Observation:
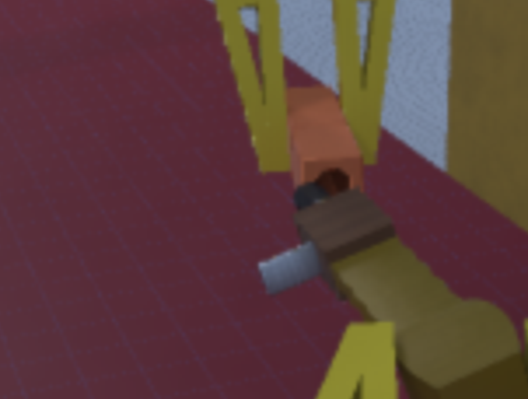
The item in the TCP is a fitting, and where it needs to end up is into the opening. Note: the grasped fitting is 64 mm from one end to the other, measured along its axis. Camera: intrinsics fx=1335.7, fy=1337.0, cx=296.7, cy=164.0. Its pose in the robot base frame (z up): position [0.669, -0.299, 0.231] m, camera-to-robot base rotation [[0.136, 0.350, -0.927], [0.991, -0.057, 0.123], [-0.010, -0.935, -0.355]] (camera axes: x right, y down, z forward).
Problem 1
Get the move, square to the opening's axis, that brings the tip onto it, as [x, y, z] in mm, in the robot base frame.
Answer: [0.1, 3.6, 0.9]

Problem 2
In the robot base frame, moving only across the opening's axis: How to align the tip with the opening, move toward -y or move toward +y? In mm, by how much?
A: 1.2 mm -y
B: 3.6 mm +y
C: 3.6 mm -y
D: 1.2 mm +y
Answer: B

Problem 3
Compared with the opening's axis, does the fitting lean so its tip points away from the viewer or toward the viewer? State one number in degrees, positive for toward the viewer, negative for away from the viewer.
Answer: -1
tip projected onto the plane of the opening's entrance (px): [307, 193]
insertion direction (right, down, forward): [-0.10, -0.33, 0.94]
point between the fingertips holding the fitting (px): [458, 341]

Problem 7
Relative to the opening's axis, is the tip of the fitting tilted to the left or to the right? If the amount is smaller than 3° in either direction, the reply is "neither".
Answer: left

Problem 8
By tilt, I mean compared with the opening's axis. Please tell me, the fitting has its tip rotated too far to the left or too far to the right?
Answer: Too far to the left.
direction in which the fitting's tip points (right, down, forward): [-0.25, -0.26, 0.93]

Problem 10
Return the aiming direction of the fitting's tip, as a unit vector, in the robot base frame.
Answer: [-0.99, -0.12, -0.08]
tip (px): [308, 197]
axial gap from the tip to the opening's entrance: 1.5 mm

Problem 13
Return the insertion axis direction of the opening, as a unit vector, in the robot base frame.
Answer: [-1.00, 0.04, -0.02]
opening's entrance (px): [332, 185]
